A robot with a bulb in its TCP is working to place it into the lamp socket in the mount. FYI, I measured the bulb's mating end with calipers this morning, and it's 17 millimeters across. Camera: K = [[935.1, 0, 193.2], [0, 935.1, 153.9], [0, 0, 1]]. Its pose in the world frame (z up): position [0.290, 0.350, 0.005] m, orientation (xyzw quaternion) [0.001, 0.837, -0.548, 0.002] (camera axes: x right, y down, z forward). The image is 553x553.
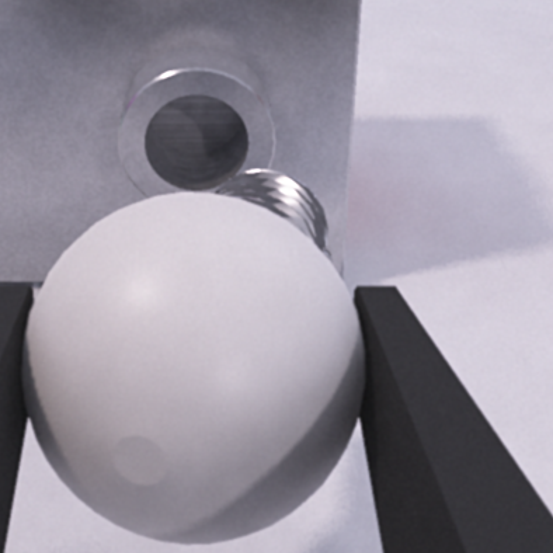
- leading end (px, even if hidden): x=267, y=225
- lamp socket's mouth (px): x=196, y=143
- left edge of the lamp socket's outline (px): x=144, y=147
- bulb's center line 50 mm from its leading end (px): x=153, y=436
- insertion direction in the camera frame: [0.00, -0.40, 0.92]
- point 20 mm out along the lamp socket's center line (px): x=196, y=194
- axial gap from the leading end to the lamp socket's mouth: 38.8 mm
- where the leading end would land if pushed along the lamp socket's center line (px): x=251, y=119
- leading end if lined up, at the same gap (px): x=197, y=254
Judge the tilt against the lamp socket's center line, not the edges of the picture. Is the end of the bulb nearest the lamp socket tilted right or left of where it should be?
right
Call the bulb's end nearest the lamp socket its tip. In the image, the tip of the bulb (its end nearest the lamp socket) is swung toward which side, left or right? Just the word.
right
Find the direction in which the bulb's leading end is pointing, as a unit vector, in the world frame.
[-0.27, -0.96, -0.10]
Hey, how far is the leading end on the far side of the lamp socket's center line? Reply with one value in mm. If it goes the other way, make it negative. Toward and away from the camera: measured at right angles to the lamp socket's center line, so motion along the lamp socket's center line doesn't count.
-3.7
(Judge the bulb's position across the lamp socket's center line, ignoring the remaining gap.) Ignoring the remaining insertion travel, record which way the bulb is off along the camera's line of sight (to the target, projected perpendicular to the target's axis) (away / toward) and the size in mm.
Toward, 3.7 mm
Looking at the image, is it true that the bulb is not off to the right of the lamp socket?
No
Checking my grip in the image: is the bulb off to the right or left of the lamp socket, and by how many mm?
Right, 9.8 mm
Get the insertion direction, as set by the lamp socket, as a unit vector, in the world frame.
[0.00, -1.00, 0.00]
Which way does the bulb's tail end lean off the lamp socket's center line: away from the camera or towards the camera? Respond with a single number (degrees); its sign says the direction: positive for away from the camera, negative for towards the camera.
-7
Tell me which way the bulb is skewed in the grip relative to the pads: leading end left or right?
right
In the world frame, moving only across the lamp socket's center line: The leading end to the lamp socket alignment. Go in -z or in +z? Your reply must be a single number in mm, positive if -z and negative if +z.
4.5
